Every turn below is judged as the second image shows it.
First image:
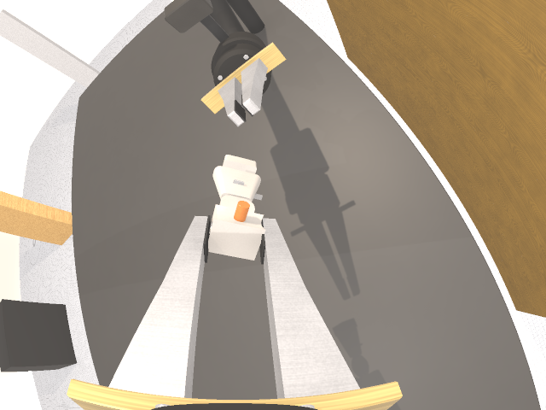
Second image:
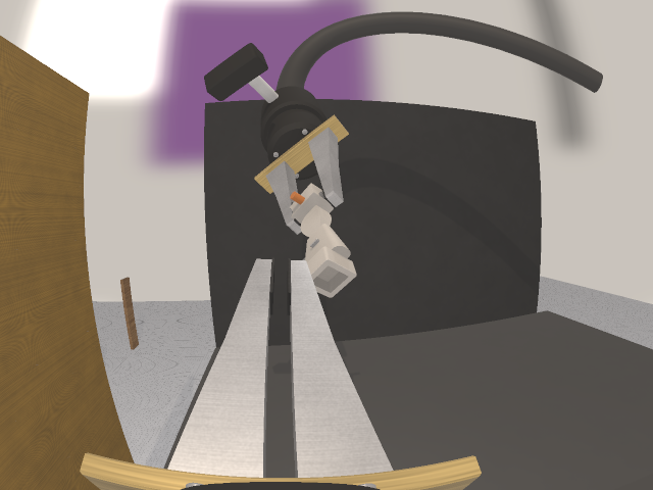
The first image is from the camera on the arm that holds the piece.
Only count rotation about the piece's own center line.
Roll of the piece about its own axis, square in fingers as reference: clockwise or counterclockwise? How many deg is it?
12° counterclockwise
